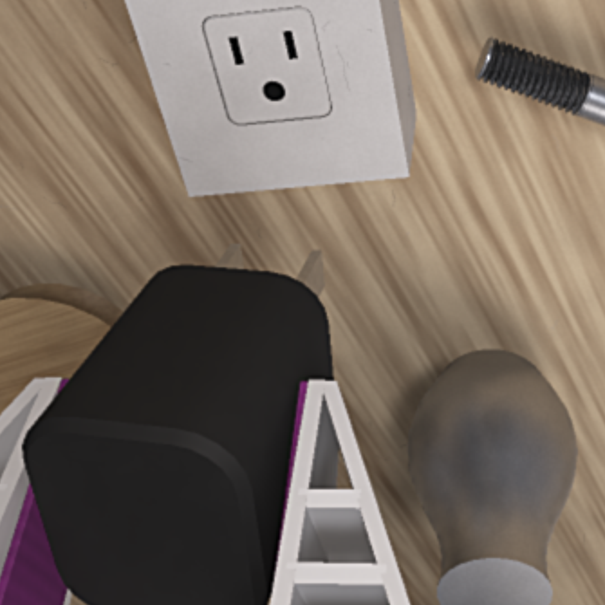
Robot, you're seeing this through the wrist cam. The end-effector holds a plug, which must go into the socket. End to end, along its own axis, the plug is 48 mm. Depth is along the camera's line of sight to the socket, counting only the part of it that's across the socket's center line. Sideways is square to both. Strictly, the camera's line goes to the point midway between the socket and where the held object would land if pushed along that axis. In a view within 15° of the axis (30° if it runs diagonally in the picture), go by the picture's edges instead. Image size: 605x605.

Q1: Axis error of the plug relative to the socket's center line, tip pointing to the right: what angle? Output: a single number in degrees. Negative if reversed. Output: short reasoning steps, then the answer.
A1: Tip at (282, 291)
30 mm back along its center line: (207, 424)
If it were straight, that would be at (239, 440)
The difference has a component of 36.3 px to the left
At about 7.97 px/mm, that's 36.3 / 7.97 = 4.6 mm
Its rear end leans asin(4.6 / 30) = 9° that way, so its tip points to the right
Final answer: 9
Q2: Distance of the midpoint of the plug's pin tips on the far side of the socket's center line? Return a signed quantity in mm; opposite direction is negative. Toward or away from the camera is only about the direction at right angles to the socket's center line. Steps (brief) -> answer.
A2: Tip at (282, 291), socket at (268, 68)
Gap along the axis ≈ 82.0 mm
Pushed straight in, it lands at (346, 66)
Its miss has a component of 29.5 px nearer to the camera
Scale that way ≈ 3.88 px/mm
Offset = 29.5 / 3.88 = 7.6 mm
Final answer: -7.6
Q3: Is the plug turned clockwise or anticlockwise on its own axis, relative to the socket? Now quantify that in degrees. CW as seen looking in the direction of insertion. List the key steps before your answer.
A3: Across its tip, its midline runs from (238, 287) to (326, 295)
Matched to the socket, that would run from (239, 291) to (325, 291)
So it's rolled about 6° clockwise
Final answer: Clockwise, 6°
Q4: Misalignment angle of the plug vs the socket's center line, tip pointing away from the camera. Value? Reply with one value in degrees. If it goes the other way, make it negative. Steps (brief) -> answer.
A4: If it were straight, the plug would be seen about 40° from end-on
It's seen about 39° from end-on
Its rear end leans 40 - 39 = 1° nearer to the camera, so its tip points further from the camera
Final answer: 1
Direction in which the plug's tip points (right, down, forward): [0.17, -0.47, 0.87]
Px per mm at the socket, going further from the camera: 3.8
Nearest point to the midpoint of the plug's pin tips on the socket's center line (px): (167, 292)
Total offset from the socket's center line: 18.1 mm
